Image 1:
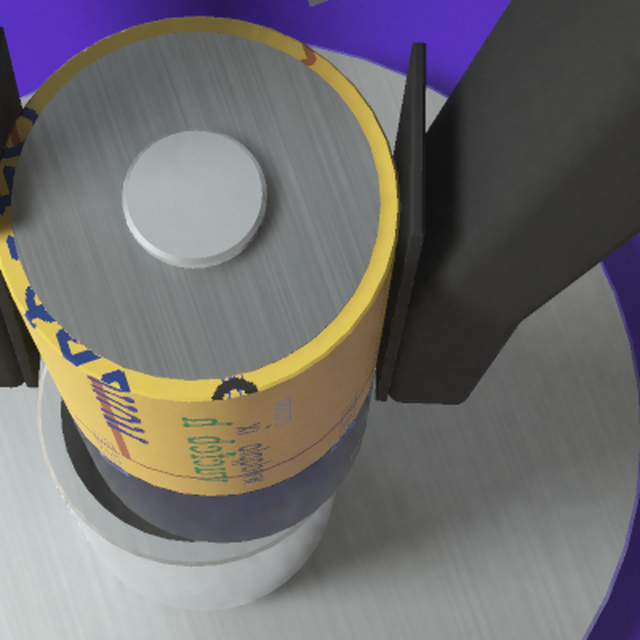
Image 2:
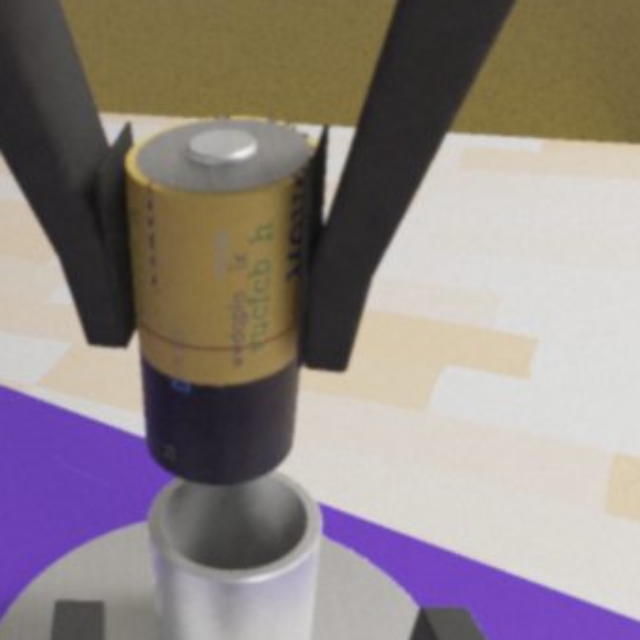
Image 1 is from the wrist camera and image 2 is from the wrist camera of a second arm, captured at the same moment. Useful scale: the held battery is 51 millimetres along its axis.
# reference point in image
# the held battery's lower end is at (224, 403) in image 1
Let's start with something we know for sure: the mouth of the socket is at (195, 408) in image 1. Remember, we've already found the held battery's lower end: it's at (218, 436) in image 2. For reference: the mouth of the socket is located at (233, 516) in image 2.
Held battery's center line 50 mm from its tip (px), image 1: (195, 201)
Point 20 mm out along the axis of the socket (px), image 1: (189, 358)
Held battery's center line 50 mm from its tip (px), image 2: (221, 152)
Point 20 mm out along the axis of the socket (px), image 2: (232, 431)
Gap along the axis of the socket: 16 mm
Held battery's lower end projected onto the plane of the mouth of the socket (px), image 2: (219, 503)
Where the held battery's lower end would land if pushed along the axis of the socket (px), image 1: (226, 439)
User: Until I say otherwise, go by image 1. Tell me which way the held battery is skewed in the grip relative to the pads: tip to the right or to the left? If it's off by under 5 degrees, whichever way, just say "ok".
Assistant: ok
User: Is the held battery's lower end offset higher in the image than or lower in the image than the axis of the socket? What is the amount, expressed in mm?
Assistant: Lower, 3 mm
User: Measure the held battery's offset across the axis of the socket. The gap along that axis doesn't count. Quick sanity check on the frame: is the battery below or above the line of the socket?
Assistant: Below
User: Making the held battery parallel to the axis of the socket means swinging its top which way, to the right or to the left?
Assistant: Right
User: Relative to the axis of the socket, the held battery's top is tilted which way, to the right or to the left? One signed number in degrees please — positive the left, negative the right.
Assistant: 2
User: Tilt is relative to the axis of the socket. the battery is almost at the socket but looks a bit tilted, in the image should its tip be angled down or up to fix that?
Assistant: its tip should be angled up.
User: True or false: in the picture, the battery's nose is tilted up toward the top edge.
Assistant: False
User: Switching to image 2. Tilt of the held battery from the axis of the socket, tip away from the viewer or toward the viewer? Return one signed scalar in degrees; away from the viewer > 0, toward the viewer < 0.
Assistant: 2
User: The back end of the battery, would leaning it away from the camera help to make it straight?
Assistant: Yes
